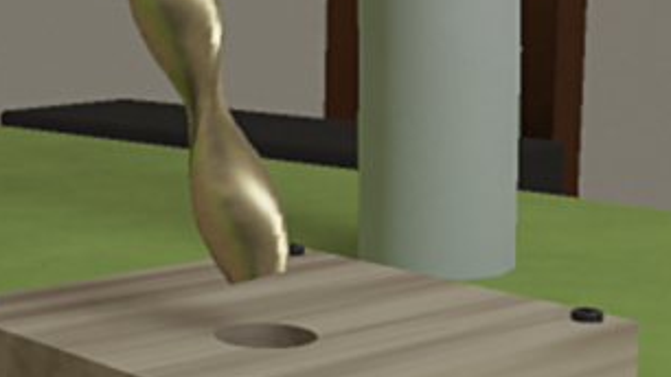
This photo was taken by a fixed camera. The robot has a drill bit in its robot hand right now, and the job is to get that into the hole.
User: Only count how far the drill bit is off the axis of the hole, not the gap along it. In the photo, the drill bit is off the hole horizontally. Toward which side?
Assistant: The left side

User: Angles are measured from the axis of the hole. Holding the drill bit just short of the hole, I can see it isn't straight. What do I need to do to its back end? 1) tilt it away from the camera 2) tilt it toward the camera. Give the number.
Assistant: 2

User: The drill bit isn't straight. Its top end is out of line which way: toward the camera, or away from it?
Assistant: away

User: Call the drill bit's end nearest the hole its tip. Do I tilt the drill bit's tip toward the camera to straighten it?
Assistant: No.

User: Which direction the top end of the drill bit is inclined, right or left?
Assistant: It is inclined to the left.

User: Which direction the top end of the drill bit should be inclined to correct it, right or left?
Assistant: It should be inclined to the right.
